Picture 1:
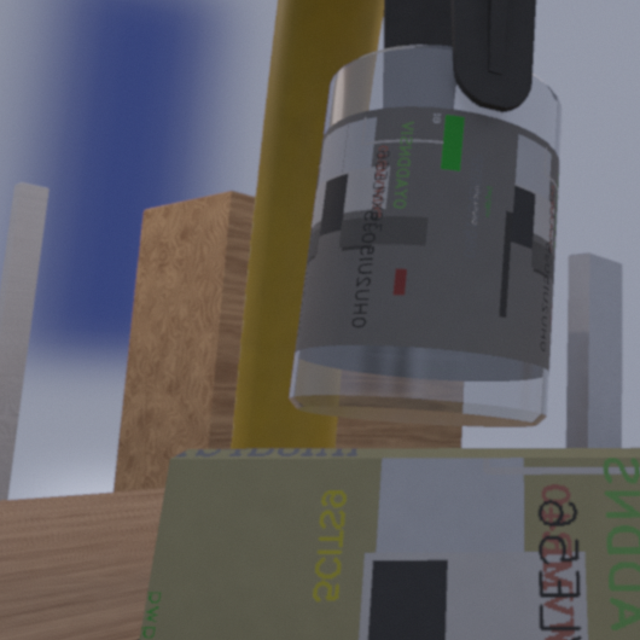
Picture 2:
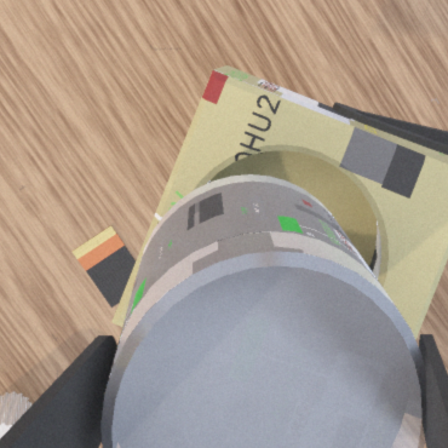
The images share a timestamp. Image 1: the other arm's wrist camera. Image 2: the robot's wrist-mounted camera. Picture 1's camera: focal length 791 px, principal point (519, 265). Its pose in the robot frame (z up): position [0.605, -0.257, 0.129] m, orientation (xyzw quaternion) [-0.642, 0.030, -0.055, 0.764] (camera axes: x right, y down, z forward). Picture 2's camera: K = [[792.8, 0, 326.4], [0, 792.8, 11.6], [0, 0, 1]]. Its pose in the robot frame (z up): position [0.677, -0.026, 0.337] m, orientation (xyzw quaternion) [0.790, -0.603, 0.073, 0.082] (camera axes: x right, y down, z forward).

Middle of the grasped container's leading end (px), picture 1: (419, 417)
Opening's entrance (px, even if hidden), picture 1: (439, 488)
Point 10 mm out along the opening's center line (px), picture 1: (440, 440)
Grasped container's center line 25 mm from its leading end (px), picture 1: (429, 310)
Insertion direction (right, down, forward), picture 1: [0.01, 0.92, -0.40]
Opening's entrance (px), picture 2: (280, 253)
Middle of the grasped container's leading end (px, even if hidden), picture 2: (246, 280)
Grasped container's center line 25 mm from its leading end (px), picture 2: (252, 312)
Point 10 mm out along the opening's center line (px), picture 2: (277, 263)
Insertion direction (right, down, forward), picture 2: [0.02, 0.02, 1.00]
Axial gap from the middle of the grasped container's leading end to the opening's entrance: 16 mm
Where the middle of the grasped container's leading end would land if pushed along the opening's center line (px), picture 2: (253, 262)
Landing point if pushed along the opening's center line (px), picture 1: (416, 492)
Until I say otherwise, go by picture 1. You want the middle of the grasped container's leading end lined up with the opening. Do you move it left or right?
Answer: Right
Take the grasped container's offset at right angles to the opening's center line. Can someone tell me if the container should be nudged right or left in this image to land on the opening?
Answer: It should be nudged right.
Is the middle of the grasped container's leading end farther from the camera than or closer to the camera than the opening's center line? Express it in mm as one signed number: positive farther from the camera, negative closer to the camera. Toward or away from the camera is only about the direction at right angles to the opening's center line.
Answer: 7
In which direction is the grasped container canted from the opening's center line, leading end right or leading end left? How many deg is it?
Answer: 3° left
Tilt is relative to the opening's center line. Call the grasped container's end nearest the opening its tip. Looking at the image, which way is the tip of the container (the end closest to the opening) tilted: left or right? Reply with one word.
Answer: left
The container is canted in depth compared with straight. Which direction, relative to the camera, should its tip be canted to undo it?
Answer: Toward the camera
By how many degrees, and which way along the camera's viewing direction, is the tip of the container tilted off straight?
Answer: 9° away from the camera
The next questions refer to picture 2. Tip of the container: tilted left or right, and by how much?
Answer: Left by 9°
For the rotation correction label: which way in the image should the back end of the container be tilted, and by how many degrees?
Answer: Left, 9°
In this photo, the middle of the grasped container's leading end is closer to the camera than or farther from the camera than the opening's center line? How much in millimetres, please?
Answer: 5 mm farther
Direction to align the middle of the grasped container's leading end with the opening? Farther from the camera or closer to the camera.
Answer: Closer
